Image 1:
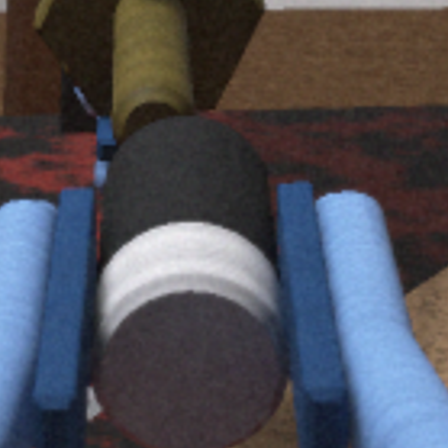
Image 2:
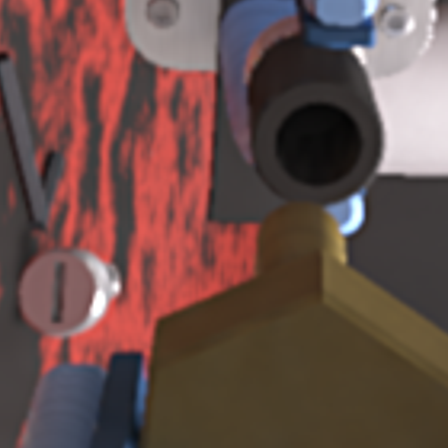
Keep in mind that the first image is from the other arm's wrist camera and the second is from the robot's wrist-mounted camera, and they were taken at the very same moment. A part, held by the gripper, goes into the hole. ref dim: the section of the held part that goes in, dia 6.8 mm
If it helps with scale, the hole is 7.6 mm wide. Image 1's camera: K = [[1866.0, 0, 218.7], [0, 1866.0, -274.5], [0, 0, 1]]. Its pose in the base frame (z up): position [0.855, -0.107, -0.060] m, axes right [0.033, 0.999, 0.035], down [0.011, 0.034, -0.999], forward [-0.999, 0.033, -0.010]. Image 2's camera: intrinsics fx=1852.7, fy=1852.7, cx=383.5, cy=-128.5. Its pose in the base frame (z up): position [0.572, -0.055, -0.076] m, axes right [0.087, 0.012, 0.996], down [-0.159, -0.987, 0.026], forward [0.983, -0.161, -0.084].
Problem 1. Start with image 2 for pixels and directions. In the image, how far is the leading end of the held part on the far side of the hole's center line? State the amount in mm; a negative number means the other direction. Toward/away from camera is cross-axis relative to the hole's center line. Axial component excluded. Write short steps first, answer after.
Image 2: leading end at [299, 238], hole at [318, 144]
Image 1: leading end at [154, 129], hole at [186, 191]
Let g be the gap along the axis, d the offset away from image 2's camera, and s the offset to the right in image 2
s ≈ -2.7 mm
In image 2 it looks 6.8 mm out along the axis: 0.31 g + 0.95 d + 0.03 s = 6.8
In image 1 it looks 4.8 mm out along the axis: 0.42 g + 0.19 d + 0.89 s = 4.8
Solving: g = 16.3 mm, d = 1.9 mm
Answer: +1.9

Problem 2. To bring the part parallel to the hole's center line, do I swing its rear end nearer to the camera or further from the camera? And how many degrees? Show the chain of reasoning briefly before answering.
If it were straight, the part would be seen about 21° from end-on
It's seen about 22° from end-on
Its rear end leans 22 - 21 = 1° further from the camera, so its leading end points nearer to the camera
Answer: nearer, 1 degree

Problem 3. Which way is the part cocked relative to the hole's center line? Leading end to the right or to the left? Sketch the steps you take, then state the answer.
Leading end at [299, 238]
30 mm back along its center line: [301, 420]
If it were straight, that would be at [323, 411]
The difference has a component of 22.9 px to the left
At about 16.31 px/mm, that's 22.9 / 16.31 = 1.4 mm
Its rear end leans asin(1.4 / 30) = 3° that way, so its leading end points to the right
Answer: right
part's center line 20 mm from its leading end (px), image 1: [151, 49]
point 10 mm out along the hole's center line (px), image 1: [185, 134]
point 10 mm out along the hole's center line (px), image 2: [325, 182]
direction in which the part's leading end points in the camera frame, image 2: [-0.05, -0.18, 0.98]
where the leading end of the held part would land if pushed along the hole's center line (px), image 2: [290, 170]
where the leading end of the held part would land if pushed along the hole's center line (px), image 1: [152, 222]
